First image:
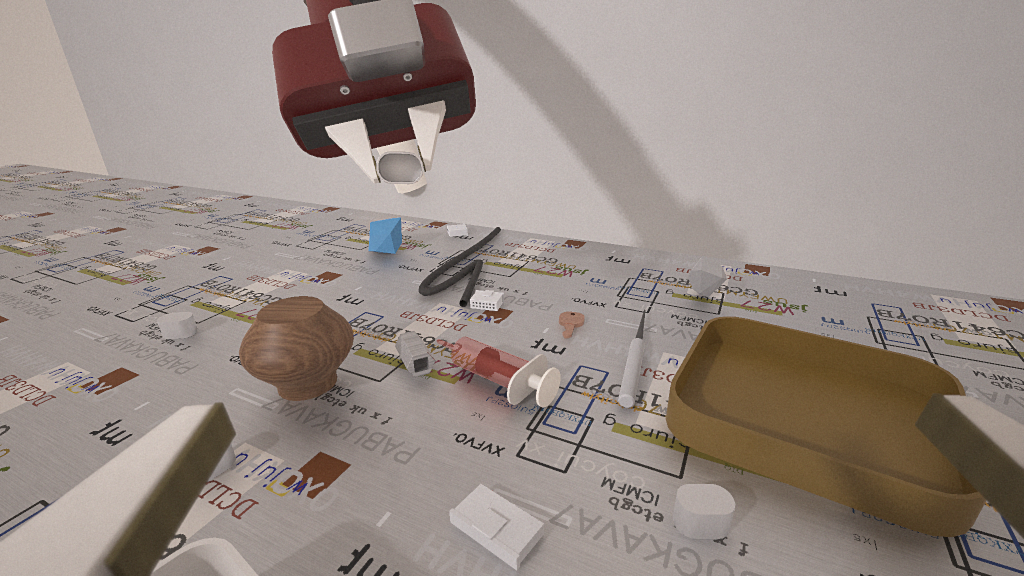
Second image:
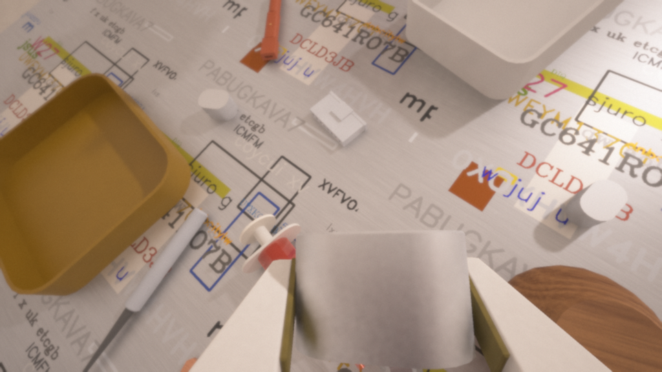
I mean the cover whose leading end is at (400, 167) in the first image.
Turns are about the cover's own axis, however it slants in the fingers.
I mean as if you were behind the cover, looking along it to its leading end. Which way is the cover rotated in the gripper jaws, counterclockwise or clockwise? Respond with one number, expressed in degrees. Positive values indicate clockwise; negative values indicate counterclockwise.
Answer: -15
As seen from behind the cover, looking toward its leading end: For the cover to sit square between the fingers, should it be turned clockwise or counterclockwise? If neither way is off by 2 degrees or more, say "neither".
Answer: clockwise
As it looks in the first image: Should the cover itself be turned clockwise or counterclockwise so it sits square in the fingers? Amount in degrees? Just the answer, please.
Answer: 15 degrees counterclockwise
